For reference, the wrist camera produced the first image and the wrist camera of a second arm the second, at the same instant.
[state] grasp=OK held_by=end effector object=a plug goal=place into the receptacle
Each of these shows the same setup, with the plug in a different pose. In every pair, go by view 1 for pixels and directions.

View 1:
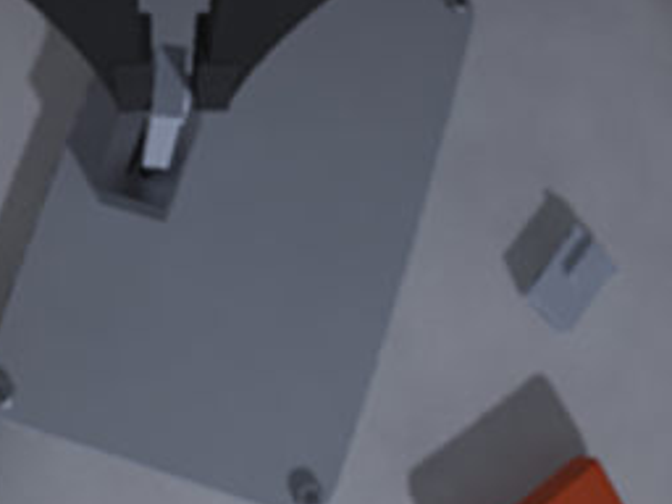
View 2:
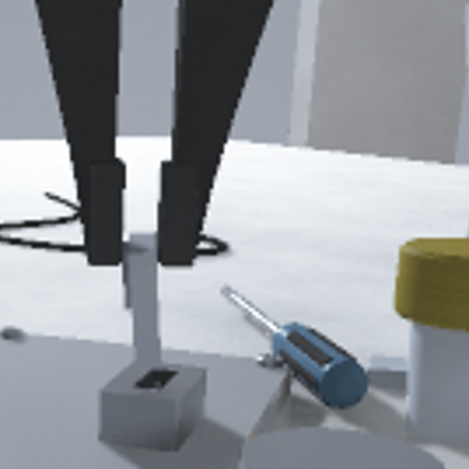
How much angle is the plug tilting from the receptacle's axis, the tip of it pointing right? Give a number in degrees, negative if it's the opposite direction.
-5.8

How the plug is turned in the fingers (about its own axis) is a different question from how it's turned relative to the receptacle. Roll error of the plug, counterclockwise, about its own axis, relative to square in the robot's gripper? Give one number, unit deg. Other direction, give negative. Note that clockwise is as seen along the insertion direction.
-4.2

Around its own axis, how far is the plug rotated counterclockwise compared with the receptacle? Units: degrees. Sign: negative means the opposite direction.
15.0

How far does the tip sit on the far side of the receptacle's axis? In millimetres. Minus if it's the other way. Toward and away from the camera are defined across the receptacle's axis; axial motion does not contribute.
0.1

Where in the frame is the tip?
(157, 137)

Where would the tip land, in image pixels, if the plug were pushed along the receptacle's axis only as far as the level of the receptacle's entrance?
(157, 144)

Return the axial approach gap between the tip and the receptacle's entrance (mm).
4.2

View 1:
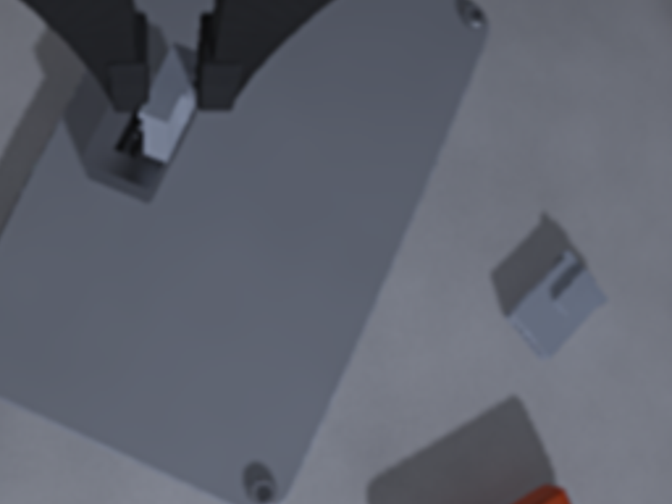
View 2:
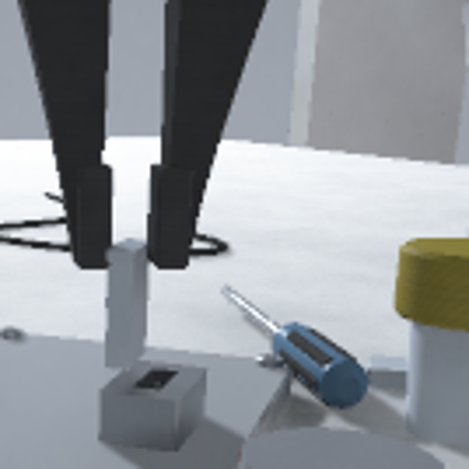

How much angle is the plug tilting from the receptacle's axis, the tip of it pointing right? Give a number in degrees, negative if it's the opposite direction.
0.0

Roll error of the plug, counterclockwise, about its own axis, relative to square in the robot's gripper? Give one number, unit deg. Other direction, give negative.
-23.6

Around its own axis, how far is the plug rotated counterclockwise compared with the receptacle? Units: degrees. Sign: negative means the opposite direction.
2.3

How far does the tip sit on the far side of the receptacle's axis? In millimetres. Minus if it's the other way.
-2.3

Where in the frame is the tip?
(169, 129)

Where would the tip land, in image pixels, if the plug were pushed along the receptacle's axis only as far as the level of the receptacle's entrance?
(169, 135)

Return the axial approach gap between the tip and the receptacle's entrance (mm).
2.9

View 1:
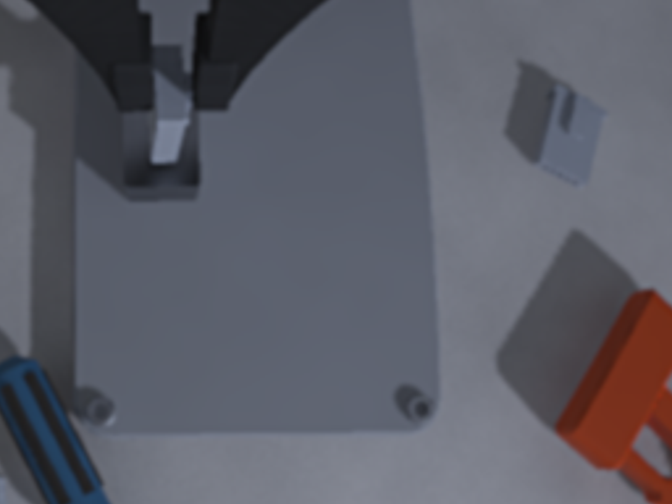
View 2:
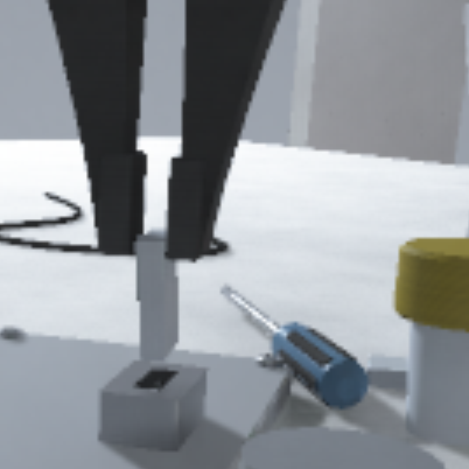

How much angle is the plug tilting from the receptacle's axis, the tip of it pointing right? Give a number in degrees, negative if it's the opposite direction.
-3.8

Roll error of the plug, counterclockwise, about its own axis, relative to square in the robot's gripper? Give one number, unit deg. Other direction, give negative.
3.5

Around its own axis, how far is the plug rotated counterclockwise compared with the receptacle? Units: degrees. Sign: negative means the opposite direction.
3.4

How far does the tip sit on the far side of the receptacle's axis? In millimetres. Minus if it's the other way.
-1.9

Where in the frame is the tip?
(161, 131)

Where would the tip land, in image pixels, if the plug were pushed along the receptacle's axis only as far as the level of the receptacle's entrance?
(161, 140)

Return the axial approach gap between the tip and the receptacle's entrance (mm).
4.8

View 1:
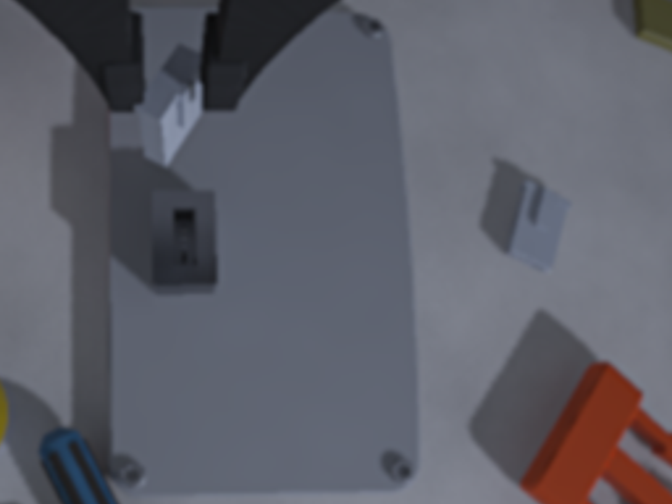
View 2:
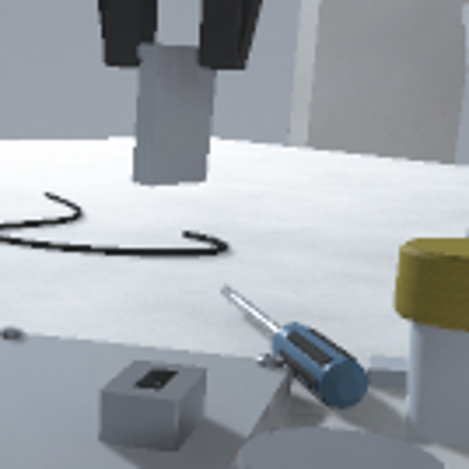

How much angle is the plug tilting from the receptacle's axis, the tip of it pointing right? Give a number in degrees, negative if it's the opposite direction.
2.1

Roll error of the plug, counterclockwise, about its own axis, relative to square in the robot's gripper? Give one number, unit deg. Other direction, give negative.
-31.1

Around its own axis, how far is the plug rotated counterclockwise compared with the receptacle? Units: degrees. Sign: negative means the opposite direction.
-31.1

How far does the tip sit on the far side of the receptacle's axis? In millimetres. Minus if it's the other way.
9.2

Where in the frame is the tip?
(172, 135)

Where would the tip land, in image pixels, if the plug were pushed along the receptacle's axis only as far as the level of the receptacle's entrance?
(170, 198)

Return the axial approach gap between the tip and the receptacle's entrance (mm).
36.9

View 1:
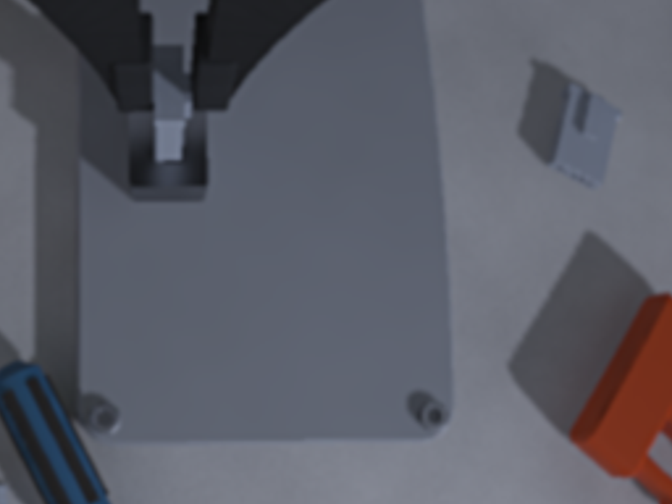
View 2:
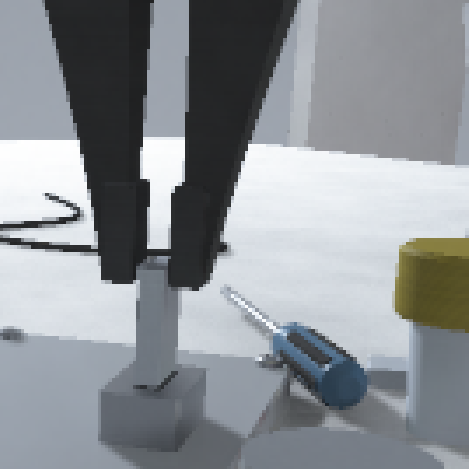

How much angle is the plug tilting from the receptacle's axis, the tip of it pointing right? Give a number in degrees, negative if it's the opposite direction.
0.0

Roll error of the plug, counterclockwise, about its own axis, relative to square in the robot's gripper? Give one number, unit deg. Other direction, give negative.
0.0

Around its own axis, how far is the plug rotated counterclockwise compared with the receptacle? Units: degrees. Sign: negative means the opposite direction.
0.0

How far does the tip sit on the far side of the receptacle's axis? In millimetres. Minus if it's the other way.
0.0

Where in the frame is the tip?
(168, 129)

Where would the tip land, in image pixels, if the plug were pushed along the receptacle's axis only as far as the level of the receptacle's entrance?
(168, 130)

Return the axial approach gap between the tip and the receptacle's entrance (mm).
0.1

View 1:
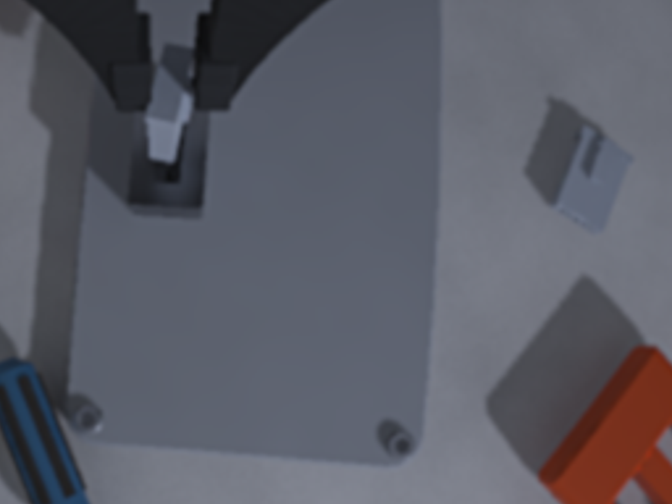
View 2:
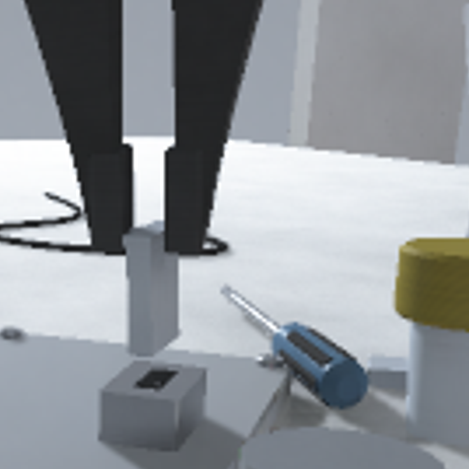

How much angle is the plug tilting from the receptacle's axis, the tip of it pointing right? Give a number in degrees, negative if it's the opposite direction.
-3.4

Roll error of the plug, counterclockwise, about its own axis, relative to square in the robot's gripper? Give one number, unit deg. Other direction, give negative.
-13.0

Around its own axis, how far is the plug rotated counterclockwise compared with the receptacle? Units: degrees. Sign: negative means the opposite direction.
-7.6

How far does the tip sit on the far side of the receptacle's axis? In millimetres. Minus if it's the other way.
2.2

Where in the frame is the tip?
(168, 129)

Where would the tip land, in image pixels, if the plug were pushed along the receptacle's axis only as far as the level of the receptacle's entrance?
(170, 140)

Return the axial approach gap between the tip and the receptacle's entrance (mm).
6.7
